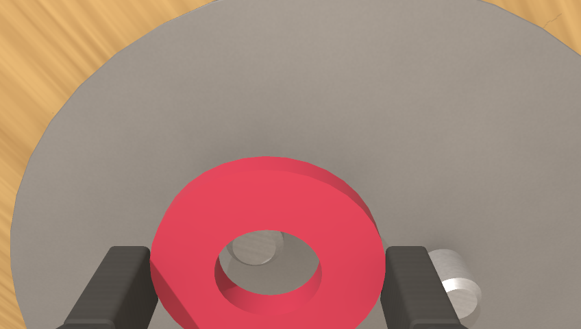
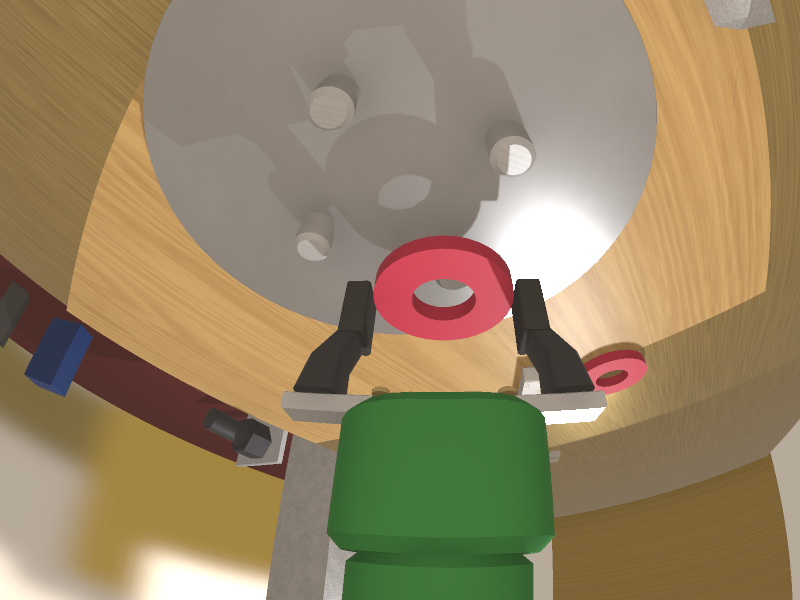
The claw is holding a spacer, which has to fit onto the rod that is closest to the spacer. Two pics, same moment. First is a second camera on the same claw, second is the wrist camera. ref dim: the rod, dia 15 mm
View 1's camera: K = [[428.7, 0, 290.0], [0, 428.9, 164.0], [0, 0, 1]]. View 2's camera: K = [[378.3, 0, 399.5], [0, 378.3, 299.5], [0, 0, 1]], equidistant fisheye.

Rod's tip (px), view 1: x=254, y=247
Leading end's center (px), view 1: x=269, y=256
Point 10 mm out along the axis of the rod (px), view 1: x=250, y=273
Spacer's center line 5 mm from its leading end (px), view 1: x=268, y=269
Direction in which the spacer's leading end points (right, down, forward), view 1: [-0.01, -0.43, 0.90]
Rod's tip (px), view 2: x=453, y=281
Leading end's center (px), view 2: x=443, y=287
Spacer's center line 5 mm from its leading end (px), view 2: x=443, y=296
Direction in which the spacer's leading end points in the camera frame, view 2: [0.07, -0.77, 0.64]
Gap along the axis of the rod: 3 mm
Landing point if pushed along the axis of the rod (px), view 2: x=443, y=281
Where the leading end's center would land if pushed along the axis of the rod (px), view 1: x=270, y=247
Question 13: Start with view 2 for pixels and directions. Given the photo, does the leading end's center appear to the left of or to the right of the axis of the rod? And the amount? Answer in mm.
4 mm left
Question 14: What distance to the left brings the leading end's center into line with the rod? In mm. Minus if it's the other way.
-4
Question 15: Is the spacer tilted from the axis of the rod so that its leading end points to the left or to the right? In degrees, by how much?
0°
